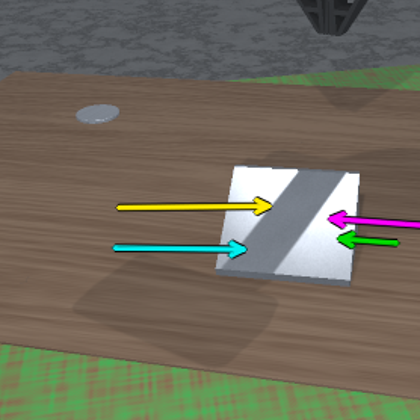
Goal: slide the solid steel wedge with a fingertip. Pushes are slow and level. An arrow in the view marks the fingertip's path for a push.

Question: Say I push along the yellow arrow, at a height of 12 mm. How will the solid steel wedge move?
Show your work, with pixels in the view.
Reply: The push goes from (118, 207) to (268, 206).
In the view, it goes mostly right.
The center of mass is at (291, 224). Projected to the push's height, it's at (291, 219).
The push's line passes above the center of mass.
Pushing right, above the center of mass, turns it clockwise.
Answer: It slides, and turns clockwise by about 25° (seen from above).
